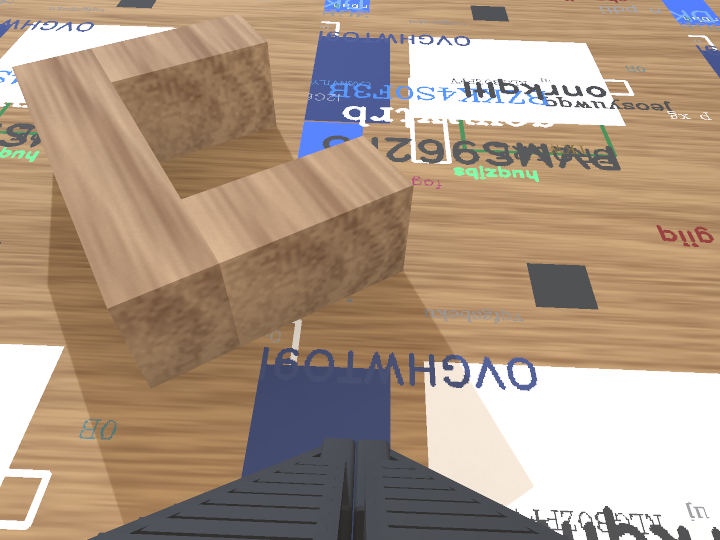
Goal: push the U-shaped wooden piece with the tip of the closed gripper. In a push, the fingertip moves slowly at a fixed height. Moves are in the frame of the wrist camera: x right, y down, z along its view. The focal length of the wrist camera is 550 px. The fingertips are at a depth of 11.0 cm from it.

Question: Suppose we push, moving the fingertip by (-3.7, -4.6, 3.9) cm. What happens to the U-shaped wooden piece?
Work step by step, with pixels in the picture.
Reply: The push goes from (355, 460) to (219, 241).
In the picture, it goes mostly up.
The center of mass is at (179, 174).
The push's line passes through the center of mass.
Pushing up, through the center of mass, slides it with almost no turn.
Answer: It slides along with almost no turn.
